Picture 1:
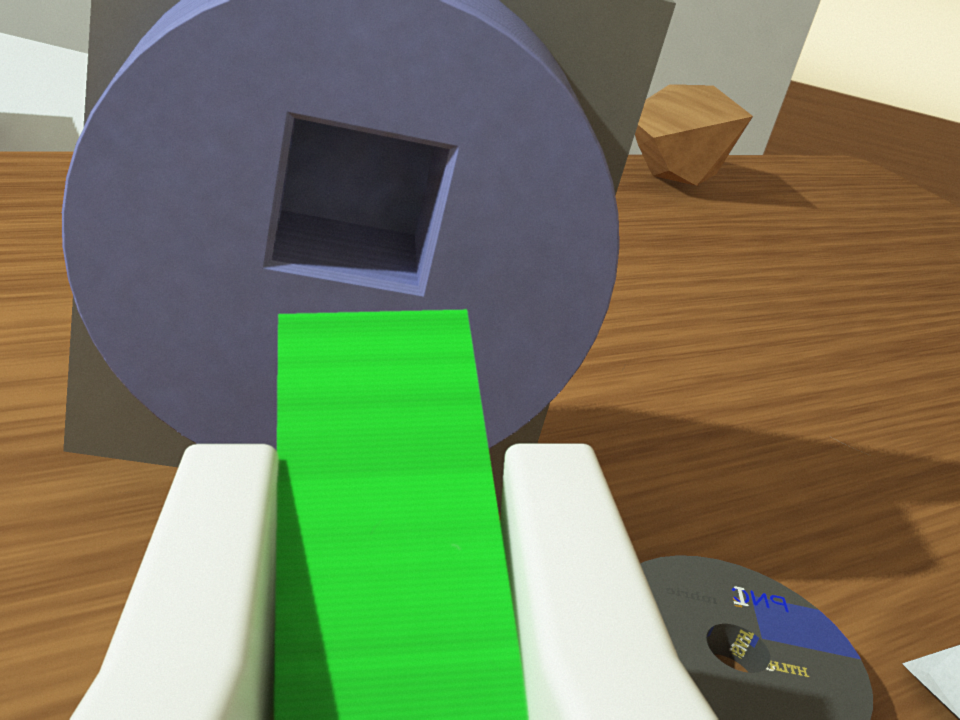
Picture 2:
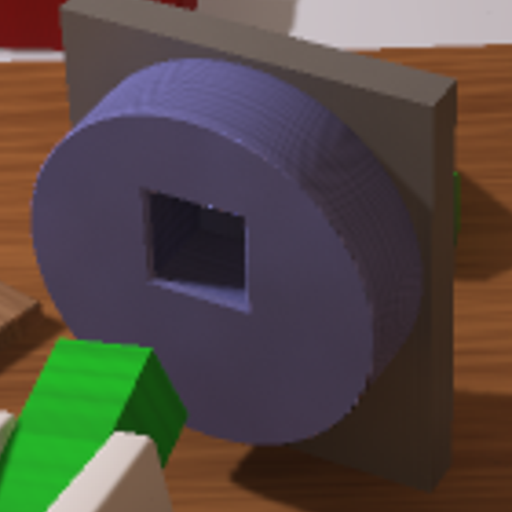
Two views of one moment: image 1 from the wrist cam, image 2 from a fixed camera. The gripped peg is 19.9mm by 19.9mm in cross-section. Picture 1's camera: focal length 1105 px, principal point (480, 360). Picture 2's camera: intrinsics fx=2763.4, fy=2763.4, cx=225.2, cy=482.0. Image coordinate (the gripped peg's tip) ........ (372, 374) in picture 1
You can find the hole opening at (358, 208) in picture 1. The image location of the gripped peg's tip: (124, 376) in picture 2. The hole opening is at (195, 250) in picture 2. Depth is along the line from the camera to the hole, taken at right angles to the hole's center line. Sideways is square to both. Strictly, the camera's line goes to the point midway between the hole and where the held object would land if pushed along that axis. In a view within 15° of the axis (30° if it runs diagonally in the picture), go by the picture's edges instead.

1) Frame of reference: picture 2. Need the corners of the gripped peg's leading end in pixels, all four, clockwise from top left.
(58, 338), (152, 347), (189, 414), (97, 404)

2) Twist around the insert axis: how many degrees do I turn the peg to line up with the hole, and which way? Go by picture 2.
10°, clockwise

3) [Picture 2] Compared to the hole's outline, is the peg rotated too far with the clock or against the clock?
against

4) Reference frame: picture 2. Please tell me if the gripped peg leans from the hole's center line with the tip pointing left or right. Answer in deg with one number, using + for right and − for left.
-14

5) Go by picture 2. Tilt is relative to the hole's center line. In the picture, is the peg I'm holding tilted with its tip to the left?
Yes

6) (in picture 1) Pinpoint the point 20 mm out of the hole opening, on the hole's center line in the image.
(356, 273)

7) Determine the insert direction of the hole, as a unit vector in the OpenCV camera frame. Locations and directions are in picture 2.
[0.49, -0.59, 0.64]

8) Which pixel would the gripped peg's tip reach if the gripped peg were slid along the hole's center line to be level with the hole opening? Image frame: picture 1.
(374, 251)

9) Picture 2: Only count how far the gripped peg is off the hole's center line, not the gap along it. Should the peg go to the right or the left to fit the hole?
It should go to the left.

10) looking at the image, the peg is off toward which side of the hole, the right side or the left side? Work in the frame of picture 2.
the right side

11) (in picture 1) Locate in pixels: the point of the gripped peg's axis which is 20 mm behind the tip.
(382, 522)

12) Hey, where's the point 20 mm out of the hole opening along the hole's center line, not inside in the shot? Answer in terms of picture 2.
(142, 308)

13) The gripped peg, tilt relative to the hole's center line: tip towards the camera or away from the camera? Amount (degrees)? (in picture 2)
10 degrees towards

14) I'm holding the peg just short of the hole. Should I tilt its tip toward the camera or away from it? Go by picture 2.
Away from the camera.

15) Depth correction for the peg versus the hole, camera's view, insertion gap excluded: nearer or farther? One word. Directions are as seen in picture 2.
nearer

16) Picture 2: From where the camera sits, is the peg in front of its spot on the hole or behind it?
behind

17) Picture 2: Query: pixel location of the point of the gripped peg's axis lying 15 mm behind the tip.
(93, 441)

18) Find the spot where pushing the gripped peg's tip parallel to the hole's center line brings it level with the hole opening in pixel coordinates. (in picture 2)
(211, 279)
